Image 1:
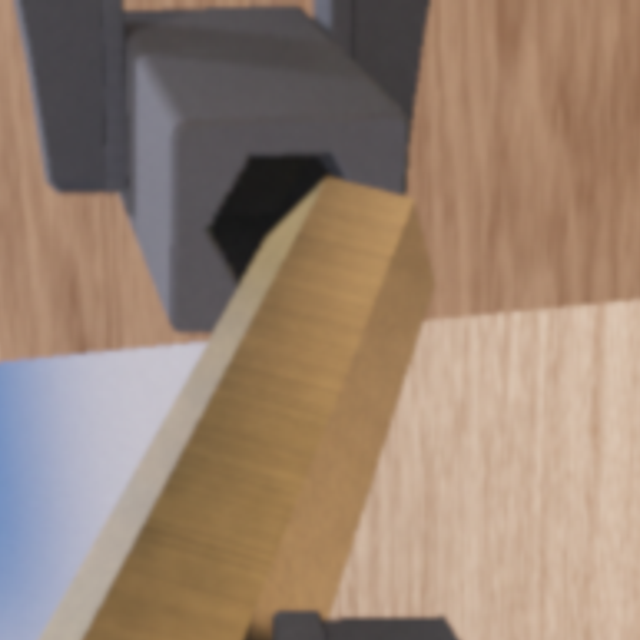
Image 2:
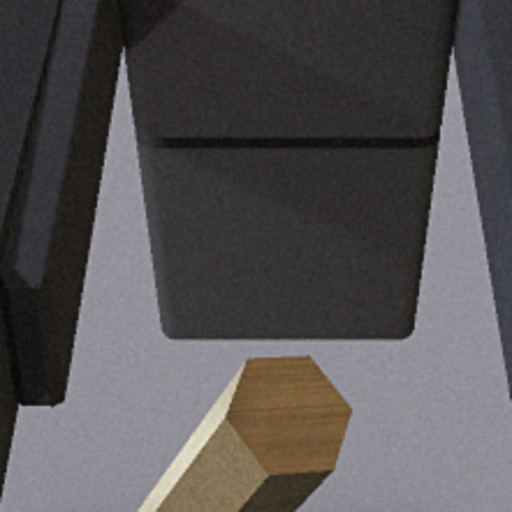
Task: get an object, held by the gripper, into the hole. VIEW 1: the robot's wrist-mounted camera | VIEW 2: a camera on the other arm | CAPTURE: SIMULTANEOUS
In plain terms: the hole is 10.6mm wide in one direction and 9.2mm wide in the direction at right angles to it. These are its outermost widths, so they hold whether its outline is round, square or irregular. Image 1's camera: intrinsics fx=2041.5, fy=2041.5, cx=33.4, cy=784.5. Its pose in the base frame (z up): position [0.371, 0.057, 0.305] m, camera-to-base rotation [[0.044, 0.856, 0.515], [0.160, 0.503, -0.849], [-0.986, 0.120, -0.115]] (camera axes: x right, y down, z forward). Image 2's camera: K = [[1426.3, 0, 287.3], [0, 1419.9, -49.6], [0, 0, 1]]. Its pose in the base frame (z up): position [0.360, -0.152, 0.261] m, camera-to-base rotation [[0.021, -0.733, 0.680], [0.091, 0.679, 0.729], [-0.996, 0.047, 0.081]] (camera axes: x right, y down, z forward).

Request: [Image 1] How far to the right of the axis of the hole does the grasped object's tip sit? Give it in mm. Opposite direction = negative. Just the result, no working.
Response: 0.1

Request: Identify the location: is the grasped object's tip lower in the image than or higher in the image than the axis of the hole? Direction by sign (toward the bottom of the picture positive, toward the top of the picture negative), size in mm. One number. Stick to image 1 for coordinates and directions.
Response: -3.1

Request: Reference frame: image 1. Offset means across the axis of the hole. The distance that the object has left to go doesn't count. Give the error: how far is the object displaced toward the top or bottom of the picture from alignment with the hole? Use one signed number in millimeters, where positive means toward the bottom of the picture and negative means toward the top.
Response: -3.1 mm

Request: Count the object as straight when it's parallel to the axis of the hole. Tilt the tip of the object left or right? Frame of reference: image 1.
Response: Left

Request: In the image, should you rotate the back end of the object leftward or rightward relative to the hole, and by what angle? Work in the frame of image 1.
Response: Rightward, 19°

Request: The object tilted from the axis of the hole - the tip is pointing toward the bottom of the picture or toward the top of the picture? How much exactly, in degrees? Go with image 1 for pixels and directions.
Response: 1° up

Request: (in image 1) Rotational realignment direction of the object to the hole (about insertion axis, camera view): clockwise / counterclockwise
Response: counterclockwise

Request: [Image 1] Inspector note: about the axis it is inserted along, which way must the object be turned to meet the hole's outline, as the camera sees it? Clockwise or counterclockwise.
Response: counterclockwise
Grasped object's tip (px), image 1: [350, 261]
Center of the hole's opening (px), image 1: [288, 227]
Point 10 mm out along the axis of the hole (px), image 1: [317, 272]
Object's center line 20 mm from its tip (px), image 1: [296, 385]
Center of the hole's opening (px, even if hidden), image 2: [287, 243]
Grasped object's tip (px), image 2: [290, 413]
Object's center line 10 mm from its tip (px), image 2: [247, 465]
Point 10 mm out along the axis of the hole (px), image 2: [287, 319]
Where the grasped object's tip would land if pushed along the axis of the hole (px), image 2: [290, 285]
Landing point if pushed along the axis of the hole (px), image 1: [293, 179]

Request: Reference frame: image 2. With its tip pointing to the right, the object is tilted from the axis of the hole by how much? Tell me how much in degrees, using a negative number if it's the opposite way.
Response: 19

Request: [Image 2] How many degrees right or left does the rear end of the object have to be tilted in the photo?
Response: 19° right.
